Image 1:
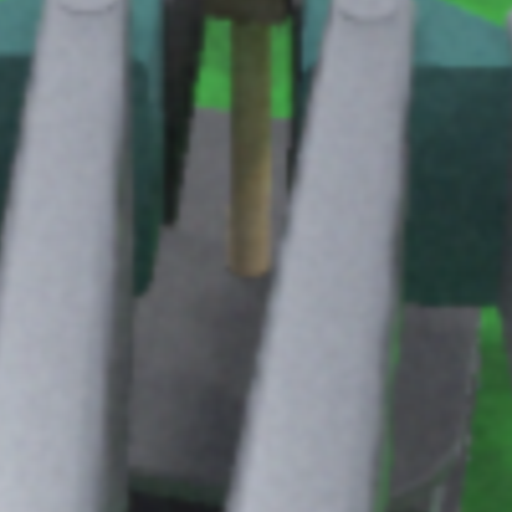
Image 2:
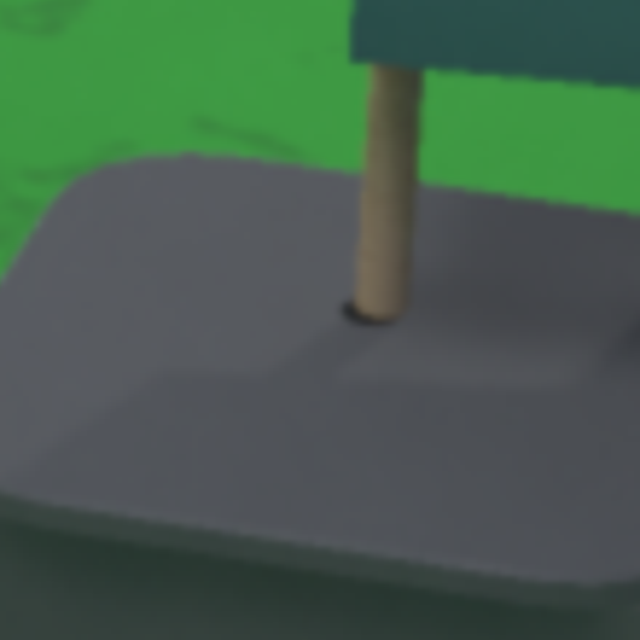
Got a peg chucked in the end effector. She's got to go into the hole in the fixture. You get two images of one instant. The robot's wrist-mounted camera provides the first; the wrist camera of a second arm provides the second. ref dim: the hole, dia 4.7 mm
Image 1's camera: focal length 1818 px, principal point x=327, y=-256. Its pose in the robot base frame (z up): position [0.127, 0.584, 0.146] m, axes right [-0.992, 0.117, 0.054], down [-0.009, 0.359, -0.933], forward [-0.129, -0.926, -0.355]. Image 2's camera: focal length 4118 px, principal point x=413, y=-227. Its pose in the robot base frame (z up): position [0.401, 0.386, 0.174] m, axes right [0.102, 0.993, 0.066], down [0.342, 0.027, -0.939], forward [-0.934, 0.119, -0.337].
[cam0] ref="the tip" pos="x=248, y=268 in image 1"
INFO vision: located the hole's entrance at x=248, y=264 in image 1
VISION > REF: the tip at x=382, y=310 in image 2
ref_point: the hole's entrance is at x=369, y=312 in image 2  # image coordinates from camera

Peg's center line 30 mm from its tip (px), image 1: x=251, y=21
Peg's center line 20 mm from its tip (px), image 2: x=396, y=83
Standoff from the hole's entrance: 0.2 mm
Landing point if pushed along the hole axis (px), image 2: x=382, y=312
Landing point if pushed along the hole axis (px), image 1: x=248, y=270

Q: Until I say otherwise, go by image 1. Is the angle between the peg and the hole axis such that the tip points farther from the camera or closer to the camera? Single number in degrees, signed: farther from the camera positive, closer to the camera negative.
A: 0

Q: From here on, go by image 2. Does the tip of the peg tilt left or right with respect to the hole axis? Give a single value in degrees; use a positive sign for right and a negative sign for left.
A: 0

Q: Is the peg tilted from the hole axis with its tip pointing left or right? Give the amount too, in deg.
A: 0°
